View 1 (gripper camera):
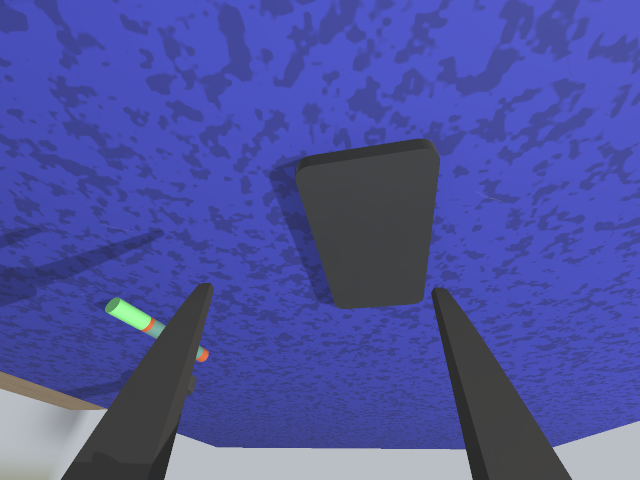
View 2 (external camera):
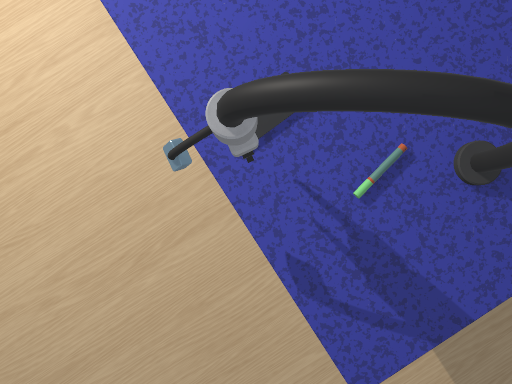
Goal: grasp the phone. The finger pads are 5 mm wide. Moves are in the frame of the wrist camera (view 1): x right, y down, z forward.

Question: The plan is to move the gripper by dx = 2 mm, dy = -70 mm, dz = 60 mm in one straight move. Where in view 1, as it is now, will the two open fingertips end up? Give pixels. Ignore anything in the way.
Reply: (253, 144) and (396, 146)

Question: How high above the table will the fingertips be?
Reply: -6 mm

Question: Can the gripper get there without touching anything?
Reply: No

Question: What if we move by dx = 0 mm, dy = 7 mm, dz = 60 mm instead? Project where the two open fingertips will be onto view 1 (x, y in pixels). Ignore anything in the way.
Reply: (250, 281) and (392, 284)

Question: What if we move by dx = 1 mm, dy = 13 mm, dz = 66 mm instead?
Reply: (255, 290) and (392, 293)

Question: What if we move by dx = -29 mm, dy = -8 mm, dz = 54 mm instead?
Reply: (195, 255) and (342, 258)

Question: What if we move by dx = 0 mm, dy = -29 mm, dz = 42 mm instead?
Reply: (241, 216) and (401, 219)
